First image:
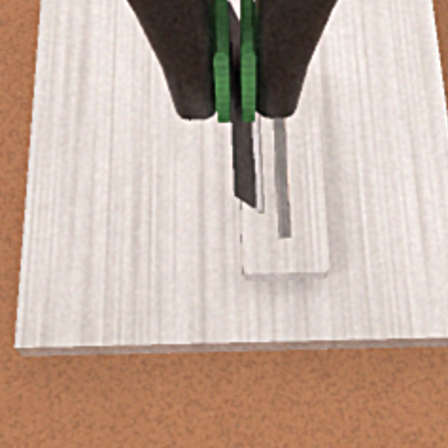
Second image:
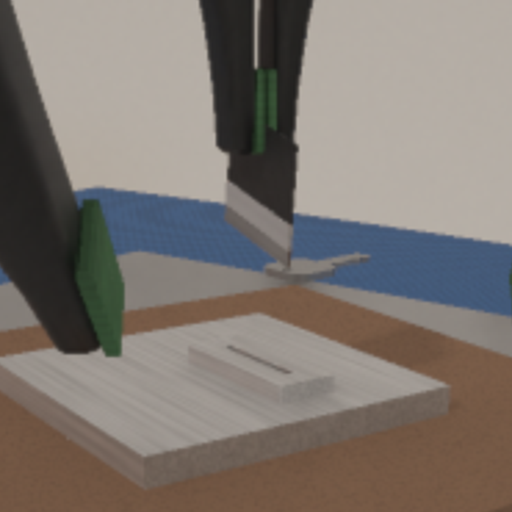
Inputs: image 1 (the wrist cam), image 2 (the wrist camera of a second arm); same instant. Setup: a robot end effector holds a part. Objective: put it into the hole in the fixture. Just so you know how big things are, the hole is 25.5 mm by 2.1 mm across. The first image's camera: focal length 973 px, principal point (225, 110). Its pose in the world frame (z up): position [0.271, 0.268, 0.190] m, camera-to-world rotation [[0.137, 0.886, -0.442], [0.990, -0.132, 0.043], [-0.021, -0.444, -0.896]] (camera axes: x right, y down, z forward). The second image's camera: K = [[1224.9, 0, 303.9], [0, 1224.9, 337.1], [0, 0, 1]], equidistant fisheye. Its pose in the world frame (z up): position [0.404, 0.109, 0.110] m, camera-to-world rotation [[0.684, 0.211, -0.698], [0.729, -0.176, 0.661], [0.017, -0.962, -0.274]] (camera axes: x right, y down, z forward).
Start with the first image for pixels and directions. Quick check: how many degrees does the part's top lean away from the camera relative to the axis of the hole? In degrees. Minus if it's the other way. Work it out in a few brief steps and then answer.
Lower end at (258, 132)
20 mm back along its center line: (240, 108)
If it were straight, that would be at (259, 68)
The difference has a component of 37.9 px nearer to the camera
At about 6.75 px/mm, that's 37.9 / 6.75 = 5.6 mm
Its top leans asin(5.6 / 20) = 16° that way, so its lower end points further from the camera
So: -16

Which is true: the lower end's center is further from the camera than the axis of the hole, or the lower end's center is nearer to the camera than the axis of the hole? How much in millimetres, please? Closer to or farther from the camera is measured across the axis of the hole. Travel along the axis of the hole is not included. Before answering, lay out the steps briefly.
The first image: lower end at (258, 132), hole at (281, 169)
The second image: lower end at (256, 243), hole at (257, 358)
Let g be the gap along the axis, d the offset away from the first image's camera, and s the offset to the right in the first image
s ≈ -4.1 mm
In the first image it looks 5.2 mm out along the axis: 0.39 g + 0.92 d + 0.03 s = 5.2
In the second image it looks 24.9 mm out along the axis: 0.96 g + 0.25 d + 0.14 s = 24.9
Solving: g = 28.1 mm, d = -6.1 mm
So: 6.1 mm nearer

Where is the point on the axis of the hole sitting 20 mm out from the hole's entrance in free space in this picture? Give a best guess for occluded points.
(285, 120)

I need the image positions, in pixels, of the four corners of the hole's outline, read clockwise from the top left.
(272, 105), (283, 105), (290, 236), (278, 237)

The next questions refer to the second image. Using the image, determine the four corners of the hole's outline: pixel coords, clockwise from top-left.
(223, 346), (231, 344), (294, 372), (286, 373)

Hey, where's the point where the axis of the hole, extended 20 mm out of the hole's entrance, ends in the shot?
(258, 272)

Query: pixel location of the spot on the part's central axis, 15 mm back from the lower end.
(260, 180)

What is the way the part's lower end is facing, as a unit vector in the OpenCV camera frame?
[-0.07, 0.84, 0.55]

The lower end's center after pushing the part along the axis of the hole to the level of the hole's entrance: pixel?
(255, 368)

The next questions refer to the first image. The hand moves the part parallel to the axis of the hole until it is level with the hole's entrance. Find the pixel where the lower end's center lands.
(256, 200)
